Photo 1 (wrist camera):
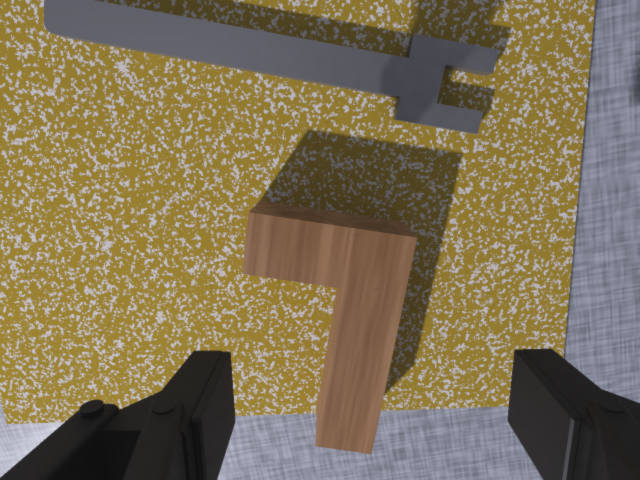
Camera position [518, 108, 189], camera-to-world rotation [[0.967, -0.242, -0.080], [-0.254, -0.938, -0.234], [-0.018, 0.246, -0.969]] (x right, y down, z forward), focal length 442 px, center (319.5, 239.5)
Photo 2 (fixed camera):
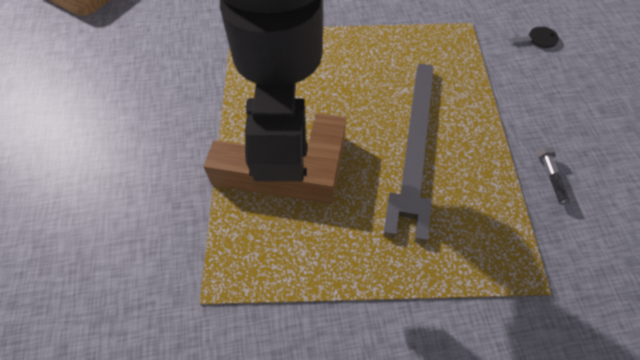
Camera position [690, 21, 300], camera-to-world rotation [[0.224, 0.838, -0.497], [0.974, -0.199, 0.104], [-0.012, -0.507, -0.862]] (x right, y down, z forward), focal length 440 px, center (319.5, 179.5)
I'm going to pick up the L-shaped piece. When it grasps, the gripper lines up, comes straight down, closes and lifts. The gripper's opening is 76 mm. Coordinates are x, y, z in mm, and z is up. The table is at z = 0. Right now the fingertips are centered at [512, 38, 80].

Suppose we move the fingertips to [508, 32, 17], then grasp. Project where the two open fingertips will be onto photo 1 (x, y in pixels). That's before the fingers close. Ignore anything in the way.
[259, 317] and [441, 316]

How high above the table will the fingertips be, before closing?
17 mm

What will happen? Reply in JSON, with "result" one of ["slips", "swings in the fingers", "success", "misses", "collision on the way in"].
{"result": "success"}

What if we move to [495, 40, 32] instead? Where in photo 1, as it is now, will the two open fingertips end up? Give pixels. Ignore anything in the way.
[216, 320] and [414, 319]

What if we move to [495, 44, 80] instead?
[170, 383] and [446, 382]

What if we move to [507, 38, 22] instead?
[251, 308] and [439, 306]

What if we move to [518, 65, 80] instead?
[224, 295] and [517, 293]
